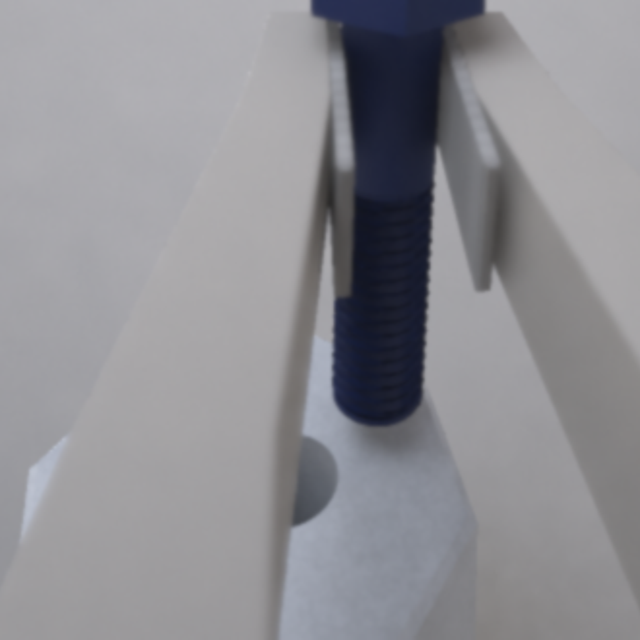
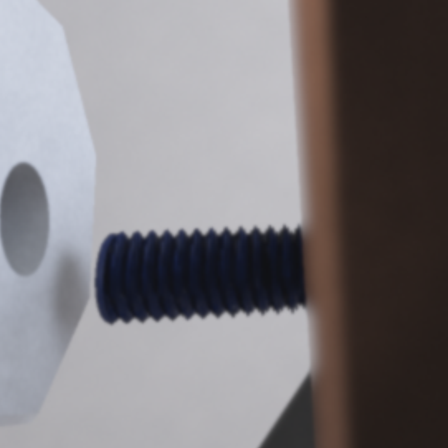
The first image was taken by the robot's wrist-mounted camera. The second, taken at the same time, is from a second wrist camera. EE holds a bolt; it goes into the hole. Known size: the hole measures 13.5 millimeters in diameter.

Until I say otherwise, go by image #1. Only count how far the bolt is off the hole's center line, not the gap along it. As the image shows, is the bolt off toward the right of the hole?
Yes

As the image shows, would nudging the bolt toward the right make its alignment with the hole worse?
Yes

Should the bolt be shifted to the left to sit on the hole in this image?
Yes

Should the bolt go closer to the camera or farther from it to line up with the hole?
Closer

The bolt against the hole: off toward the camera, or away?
away

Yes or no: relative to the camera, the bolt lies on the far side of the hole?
Yes

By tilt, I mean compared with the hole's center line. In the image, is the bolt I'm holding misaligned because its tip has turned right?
No
